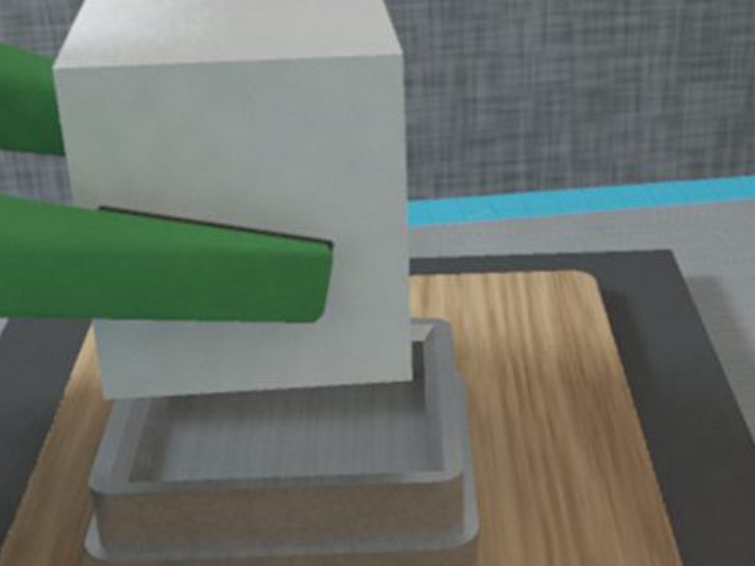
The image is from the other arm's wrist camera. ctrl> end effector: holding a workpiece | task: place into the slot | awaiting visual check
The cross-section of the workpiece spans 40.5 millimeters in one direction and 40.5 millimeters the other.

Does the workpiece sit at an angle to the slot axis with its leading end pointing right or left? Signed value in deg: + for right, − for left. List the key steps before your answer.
Leading end at [259, 327]
30 mm back along its center line: [240, 121]
If it were straight, that would be at [238, 123]
The difference has a component of 2.8 px right
At about 7.57 px/mm, that's 2.8 / 7.57 = 0.4 mm
Its rear end leans asin(0.4 / 30) = 1° that way, so its leading end points left
=> -1
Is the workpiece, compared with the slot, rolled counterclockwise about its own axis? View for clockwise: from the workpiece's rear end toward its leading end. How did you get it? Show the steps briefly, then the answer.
Across its leading end, its midline runs from [116, 336] to [398, 319]
Matched to the slot, that would run from [118, 331] to [399, 324]
So it's rolled about 5° counterclockwise
=> yes
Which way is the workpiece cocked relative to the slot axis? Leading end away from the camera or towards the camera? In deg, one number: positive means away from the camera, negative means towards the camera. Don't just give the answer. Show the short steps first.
If it were straight, the workpiece would be seen about 65° from end-on
It's seen about 66° from end-on
Its rear end leans 66 - 65 = 1° away from the camera, so its leading end points towards the camera
=> -1
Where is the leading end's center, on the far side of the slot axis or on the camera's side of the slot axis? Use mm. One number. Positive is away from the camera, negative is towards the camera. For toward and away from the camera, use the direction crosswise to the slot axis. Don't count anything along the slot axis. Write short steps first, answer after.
Leading end at [259, 327], slot at [286, 396]
Gap along the axis ≈ 14.9 mm
Pushed straight in, it lands at [268, 417]
Its miss has a component of 20.0 px towards the camera
Scale that way ≈ 3.16 px/mm
Offset = 20.0 / 3.16 = 6.3 mm
=> -6.3
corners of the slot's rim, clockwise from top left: [164, 338], [422, 330], [429, 463], [123, 475]
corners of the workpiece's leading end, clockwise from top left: [127, 282], [387, 268], [412, 380], [103, 399]
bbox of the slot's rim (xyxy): [123, 330, 429, 475]
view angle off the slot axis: 62°
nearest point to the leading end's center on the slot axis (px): [277, 307]
